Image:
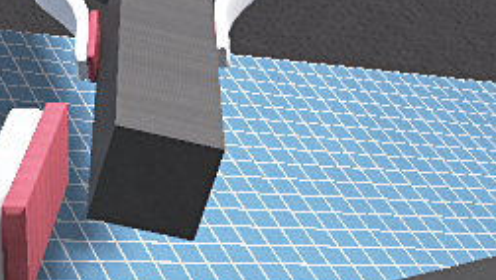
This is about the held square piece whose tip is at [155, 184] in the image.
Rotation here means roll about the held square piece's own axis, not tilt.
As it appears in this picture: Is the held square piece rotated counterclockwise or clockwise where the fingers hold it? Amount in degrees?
21° clockwise
